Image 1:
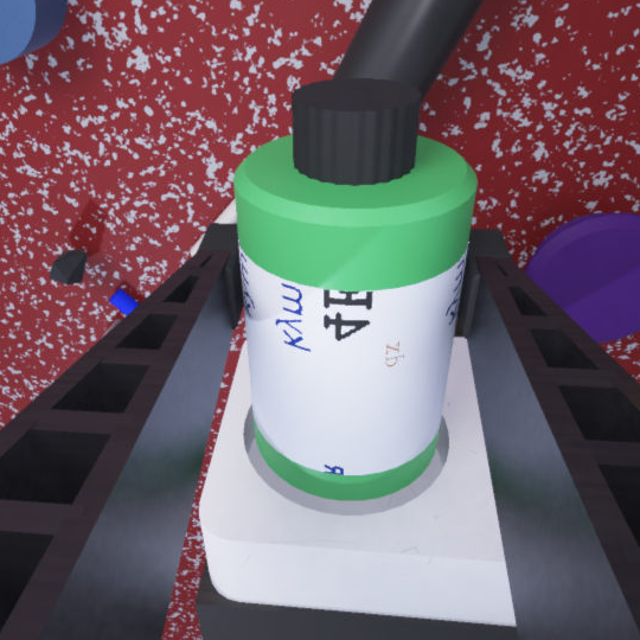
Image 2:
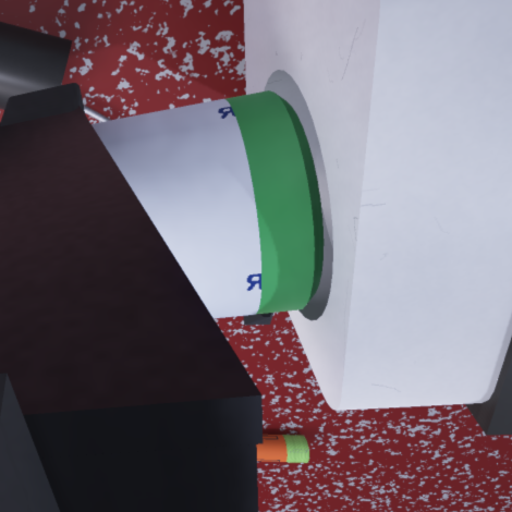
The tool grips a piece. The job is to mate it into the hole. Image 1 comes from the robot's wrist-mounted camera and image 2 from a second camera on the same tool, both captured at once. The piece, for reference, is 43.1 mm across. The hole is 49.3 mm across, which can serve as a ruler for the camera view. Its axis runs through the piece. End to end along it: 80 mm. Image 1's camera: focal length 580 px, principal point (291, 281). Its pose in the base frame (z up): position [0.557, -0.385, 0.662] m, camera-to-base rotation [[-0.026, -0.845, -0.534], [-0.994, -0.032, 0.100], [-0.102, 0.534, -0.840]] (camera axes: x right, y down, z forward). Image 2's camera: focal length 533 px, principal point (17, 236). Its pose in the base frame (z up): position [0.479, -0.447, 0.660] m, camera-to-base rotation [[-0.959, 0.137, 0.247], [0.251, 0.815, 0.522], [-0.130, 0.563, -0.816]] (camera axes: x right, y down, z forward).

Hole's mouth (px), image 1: (344, 426)
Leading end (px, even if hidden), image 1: (344, 430)
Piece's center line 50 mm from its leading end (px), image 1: (350, 247)
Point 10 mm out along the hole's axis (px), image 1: (345, 396)
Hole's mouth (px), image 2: (289, 196)
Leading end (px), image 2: (289, 199)
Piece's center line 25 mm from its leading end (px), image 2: (160, 217)
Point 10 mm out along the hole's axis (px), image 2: (235, 204)
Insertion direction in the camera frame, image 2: [0.96, -0.14, -0.25]
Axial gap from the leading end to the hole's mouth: 0.2 mm
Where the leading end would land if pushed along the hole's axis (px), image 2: (290, 199)
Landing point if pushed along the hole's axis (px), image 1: (344, 430)
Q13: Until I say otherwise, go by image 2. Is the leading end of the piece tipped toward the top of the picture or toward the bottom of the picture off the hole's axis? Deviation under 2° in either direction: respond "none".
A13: none
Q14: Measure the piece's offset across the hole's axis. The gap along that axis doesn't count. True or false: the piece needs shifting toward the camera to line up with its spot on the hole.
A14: False
